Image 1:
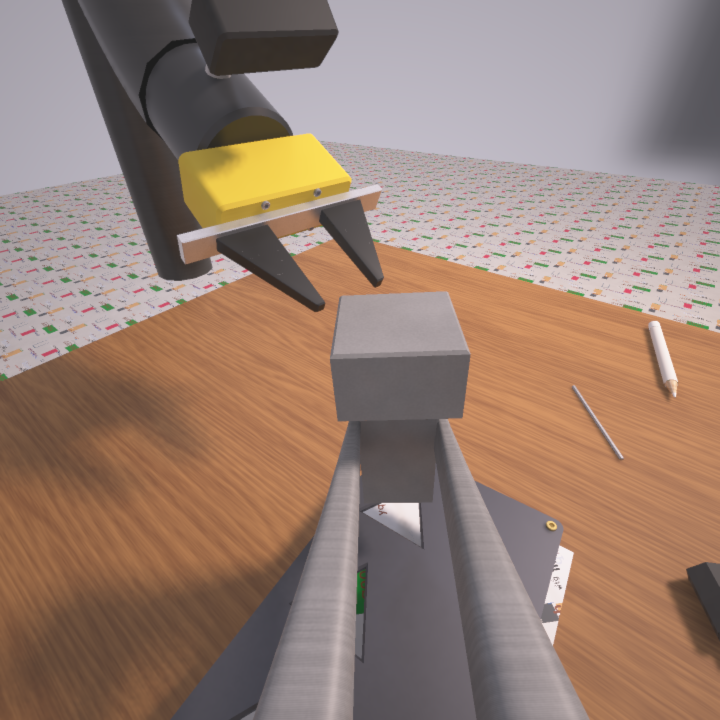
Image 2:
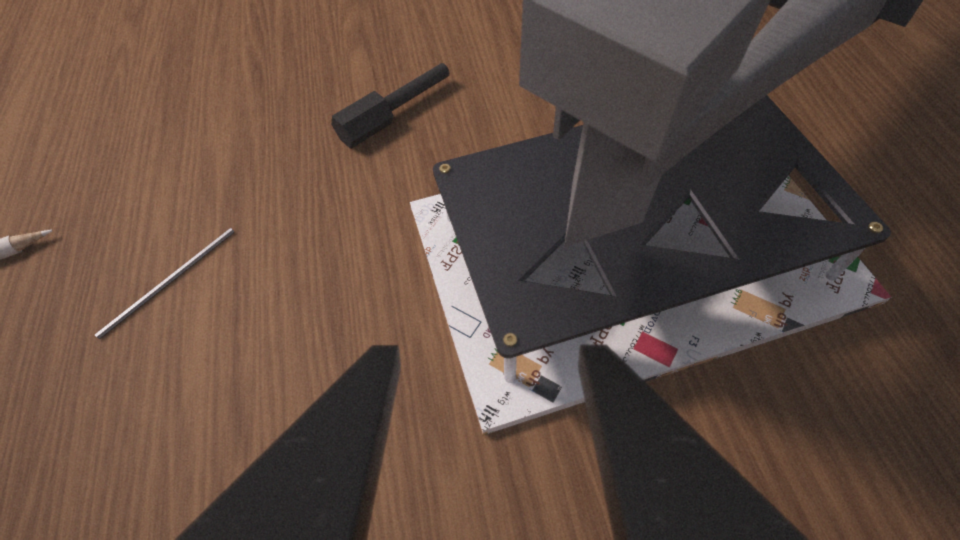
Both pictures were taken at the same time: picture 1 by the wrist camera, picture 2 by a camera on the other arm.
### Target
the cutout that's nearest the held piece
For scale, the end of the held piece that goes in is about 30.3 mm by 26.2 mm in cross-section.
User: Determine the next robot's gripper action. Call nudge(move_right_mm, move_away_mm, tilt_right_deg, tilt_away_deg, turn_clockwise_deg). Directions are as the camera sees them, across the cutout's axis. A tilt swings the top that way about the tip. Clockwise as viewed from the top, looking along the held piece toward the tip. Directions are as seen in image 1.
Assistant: nudge(2.3, 5.5, 3, -1, 32)
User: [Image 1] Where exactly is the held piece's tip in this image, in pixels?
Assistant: (397, 486)
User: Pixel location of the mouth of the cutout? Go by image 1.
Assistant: (399, 511)
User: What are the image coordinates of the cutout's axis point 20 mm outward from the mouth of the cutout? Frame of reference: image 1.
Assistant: (401, 488)
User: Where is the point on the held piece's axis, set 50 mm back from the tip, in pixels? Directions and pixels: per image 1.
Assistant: (396, 405)
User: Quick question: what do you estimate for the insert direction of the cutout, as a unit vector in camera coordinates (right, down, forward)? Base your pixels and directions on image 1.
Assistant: [0.01, 0.80, 0.60]
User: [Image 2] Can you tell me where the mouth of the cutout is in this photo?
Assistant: (570, 265)
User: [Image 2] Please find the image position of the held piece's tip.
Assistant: (593, 215)
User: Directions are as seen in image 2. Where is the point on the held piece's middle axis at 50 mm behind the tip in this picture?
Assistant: (620, 111)
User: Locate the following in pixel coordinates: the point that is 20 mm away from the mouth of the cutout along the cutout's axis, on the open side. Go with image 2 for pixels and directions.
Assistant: (575, 235)
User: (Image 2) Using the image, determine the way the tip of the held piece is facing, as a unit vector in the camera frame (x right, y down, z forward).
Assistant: [0.03, 0.50, 0.87]
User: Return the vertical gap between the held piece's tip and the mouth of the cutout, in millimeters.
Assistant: 29.0 mm
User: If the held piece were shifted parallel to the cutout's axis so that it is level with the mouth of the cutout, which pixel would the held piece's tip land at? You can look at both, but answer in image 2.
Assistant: (583, 260)
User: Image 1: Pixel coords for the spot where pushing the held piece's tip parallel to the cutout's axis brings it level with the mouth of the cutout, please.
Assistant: (394, 520)
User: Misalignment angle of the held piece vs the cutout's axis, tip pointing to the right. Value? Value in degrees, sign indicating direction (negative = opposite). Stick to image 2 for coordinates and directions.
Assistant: -2
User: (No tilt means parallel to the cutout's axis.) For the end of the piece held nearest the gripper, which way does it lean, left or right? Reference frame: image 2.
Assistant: right
